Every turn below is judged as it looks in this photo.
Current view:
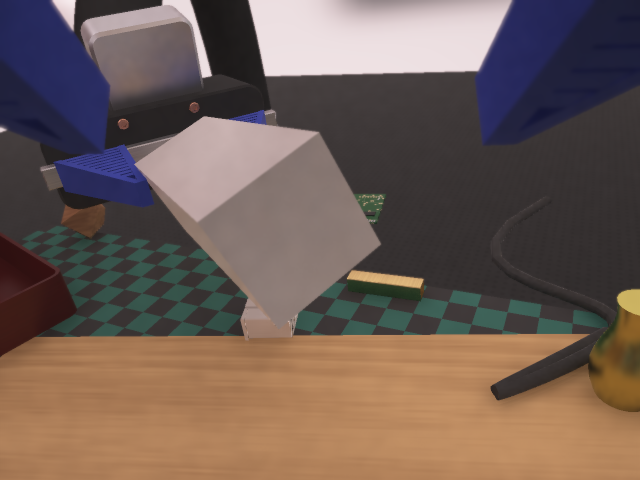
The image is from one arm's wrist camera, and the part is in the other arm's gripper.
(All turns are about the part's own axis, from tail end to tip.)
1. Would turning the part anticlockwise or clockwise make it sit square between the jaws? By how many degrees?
Clockwise, 19.7°
